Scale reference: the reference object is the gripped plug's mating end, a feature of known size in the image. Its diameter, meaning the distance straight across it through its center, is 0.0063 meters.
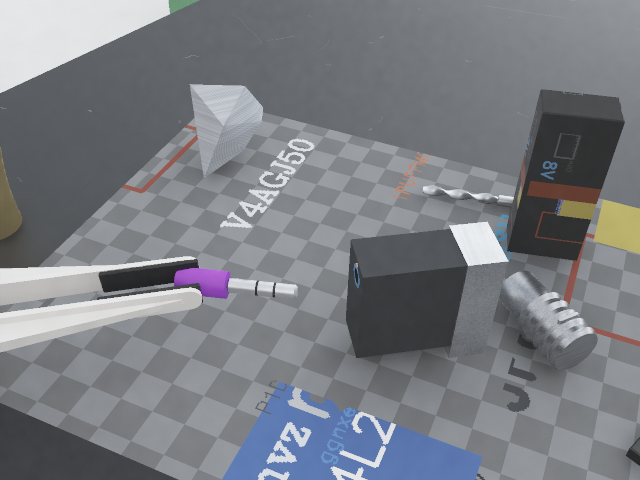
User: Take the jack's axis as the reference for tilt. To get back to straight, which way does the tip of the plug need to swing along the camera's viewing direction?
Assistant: Away from the camera

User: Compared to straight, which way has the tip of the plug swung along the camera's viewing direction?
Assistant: Toward the camera

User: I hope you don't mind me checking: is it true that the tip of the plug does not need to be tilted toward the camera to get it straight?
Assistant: Yes

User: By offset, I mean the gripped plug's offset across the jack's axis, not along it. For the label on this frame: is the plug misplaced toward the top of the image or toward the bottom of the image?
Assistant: Bottom

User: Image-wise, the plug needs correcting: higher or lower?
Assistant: Higher

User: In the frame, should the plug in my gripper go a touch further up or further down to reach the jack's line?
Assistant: up

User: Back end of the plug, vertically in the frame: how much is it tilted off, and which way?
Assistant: 12°, up
